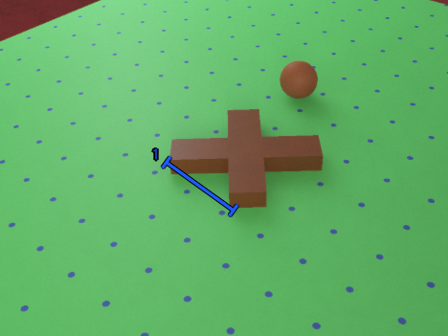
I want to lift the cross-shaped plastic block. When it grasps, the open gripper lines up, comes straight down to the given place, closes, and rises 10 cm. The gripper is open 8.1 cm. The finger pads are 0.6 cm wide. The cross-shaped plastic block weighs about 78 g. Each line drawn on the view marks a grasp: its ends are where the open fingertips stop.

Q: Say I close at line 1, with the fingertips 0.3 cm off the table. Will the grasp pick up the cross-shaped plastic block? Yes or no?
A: No
